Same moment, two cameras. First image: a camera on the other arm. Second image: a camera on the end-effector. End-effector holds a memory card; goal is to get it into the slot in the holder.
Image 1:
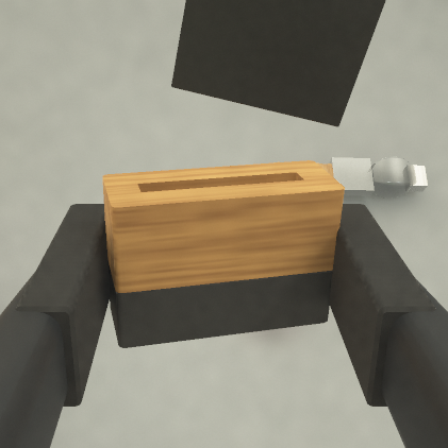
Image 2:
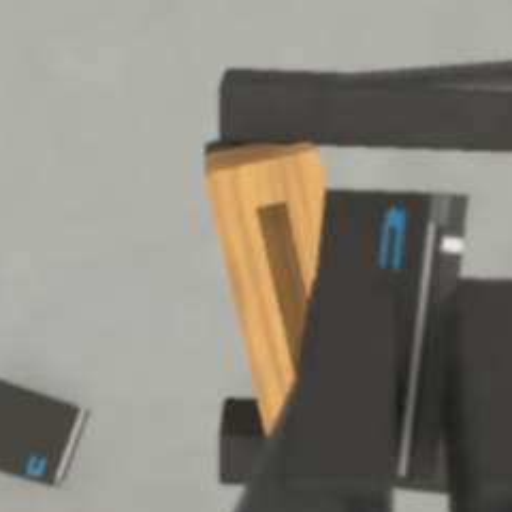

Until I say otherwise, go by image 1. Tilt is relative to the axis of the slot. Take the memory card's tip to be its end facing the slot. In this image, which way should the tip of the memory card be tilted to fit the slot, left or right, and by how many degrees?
Right, 10.6 degrees

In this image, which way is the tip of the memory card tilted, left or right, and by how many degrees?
Left, 10.6 degrees

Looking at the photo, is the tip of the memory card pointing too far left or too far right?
It's pointing too far left.

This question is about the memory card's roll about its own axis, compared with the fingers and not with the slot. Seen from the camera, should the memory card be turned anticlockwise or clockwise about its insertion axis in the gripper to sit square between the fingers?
Anticlockwise

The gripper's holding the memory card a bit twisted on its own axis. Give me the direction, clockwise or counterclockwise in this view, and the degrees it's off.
Clockwise, 5.4°

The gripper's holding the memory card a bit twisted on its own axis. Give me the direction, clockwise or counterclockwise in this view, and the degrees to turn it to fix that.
Counterclockwise, 5.4°

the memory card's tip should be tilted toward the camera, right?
yes

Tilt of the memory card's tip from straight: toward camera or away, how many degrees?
Away, 12.5°

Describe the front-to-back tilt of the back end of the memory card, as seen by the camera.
Leaning toward the camera

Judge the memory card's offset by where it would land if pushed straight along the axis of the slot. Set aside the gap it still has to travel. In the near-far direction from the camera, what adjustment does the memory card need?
Move it farther from the camera.

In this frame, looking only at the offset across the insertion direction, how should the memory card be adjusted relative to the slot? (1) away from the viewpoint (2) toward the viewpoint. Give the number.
1

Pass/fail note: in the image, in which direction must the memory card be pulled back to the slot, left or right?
Left

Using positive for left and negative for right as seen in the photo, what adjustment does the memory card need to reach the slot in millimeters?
+4.4 mm

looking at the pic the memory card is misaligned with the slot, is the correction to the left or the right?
to the left

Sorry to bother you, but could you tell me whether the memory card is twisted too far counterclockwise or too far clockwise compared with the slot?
Clockwise
